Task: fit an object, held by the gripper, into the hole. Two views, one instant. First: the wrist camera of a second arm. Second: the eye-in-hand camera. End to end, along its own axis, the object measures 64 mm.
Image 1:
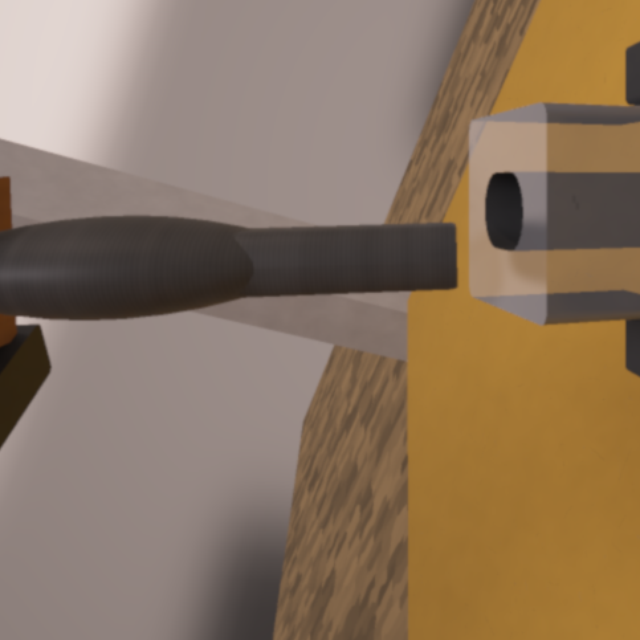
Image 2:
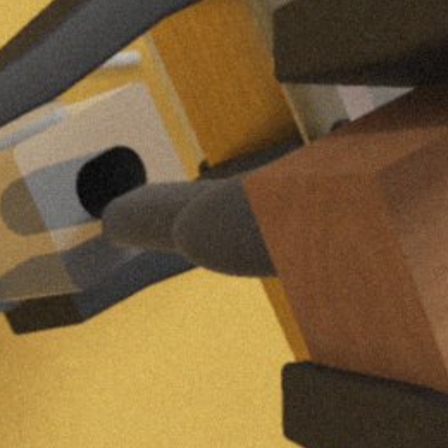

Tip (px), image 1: (456, 254)
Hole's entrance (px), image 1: (502, 210)
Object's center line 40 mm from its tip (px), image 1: (29, 269)
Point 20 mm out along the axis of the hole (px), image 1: (293, 213)
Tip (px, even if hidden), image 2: (136, 215)
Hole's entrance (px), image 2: (112, 181)
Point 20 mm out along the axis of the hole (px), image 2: (219, 154)
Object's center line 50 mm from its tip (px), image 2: (403, 217)
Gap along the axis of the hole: 4.2 mm
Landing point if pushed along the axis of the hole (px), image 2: (116, 219)
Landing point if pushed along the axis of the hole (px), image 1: (496, 253)
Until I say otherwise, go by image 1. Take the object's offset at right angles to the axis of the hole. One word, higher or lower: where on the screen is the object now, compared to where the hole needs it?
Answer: lower
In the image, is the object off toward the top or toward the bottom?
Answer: Bottom
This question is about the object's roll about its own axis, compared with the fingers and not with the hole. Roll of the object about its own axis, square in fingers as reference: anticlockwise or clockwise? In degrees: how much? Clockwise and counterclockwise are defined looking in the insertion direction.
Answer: Anticlockwise, 23°
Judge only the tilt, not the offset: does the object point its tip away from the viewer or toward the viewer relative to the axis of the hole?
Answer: Toward
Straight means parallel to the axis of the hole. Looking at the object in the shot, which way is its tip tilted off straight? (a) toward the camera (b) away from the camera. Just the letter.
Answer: a
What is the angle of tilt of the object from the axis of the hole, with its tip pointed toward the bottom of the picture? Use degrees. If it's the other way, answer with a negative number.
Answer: -1
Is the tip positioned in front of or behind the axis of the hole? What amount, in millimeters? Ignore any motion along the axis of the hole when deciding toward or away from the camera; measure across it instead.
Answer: Behind, 2.2 mm
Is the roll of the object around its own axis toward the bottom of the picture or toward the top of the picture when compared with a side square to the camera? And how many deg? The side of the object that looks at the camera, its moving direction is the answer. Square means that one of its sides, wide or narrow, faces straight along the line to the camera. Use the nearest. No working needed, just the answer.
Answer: Down, 6°
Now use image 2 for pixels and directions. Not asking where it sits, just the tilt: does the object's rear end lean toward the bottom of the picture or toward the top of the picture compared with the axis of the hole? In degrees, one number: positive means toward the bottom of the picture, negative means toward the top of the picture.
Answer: 5
